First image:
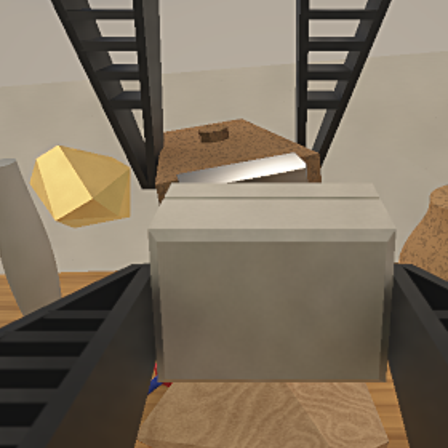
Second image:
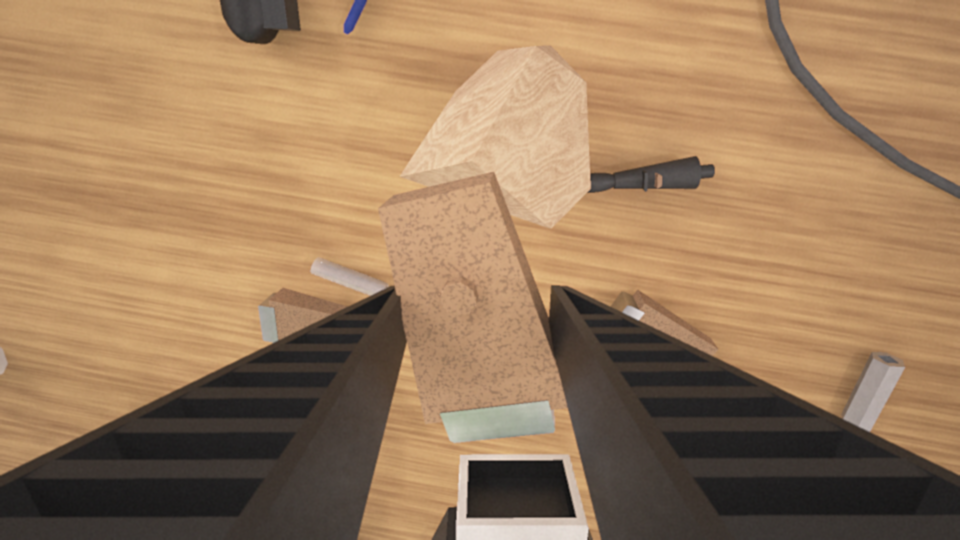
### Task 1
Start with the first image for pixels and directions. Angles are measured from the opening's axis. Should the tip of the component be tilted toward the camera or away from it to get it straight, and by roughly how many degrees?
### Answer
Toward the camera, 1.6°

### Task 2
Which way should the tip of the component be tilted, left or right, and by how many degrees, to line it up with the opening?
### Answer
Left, 14.4 degrees

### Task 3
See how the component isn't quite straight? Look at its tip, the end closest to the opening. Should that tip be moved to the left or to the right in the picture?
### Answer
Left

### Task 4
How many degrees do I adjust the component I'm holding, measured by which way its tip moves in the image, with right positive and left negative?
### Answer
-14.4°

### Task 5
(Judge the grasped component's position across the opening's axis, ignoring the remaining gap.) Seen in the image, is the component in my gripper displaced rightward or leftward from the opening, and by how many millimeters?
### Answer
Leftward, 4.1 mm

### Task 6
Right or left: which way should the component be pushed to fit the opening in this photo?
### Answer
It should be pushed to the right.

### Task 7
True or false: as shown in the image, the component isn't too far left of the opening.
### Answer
False

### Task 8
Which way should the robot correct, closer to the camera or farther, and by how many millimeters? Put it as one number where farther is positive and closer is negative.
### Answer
-1.9 mm
